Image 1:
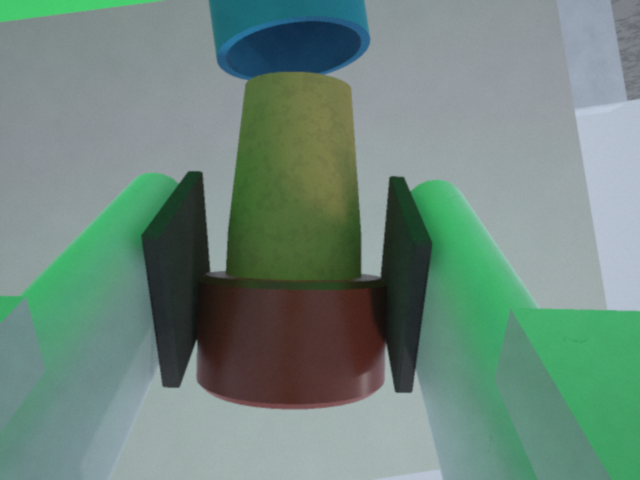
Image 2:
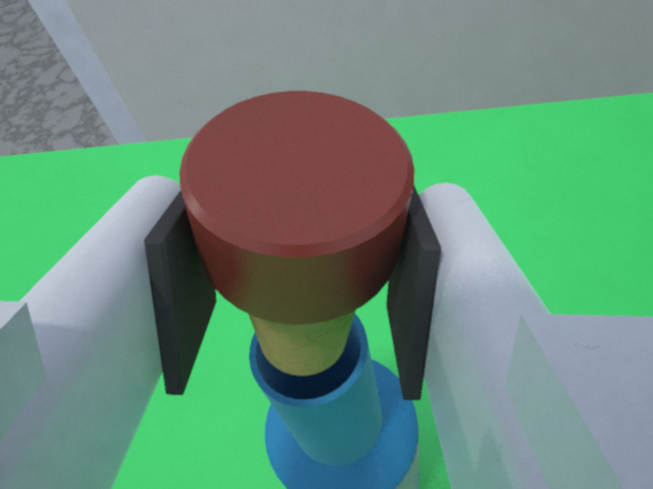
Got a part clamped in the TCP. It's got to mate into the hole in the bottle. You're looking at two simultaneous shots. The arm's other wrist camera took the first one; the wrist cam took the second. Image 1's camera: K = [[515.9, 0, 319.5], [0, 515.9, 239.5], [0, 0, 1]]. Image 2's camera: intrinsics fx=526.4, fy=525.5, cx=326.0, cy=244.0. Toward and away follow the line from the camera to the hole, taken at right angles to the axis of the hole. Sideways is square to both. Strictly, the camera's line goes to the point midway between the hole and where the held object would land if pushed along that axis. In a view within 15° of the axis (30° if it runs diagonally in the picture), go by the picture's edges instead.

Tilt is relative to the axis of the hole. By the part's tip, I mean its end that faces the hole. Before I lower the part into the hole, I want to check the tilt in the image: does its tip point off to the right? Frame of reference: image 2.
No
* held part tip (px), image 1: [298, 89]
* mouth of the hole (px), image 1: [294, 53]
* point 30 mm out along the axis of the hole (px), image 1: [320, 237]
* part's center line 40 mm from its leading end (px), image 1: [292, 337]
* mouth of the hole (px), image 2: [307, 347]
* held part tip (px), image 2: [303, 334]
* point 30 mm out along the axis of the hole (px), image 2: [275, 268]
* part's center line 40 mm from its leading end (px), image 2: [298, 195]
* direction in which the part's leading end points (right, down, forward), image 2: [-0.02, 0.61, 0.79]
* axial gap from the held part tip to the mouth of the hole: 0.006 m
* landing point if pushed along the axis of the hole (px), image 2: [308, 347]
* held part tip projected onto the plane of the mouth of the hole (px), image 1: [293, 54]
